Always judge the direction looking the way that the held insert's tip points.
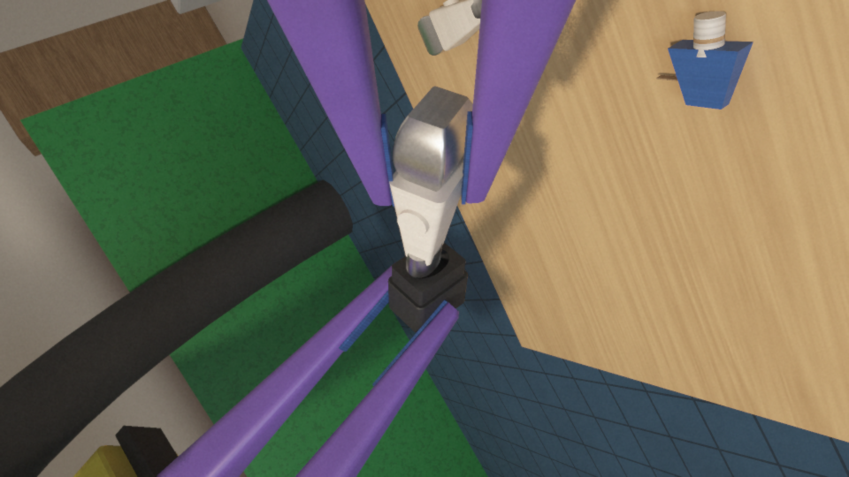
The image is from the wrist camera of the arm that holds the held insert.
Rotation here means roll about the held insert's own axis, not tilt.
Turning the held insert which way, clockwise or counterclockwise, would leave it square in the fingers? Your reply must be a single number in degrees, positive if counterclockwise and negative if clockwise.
27

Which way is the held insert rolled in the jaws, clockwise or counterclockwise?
Clockwise

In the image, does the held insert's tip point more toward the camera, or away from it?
Away
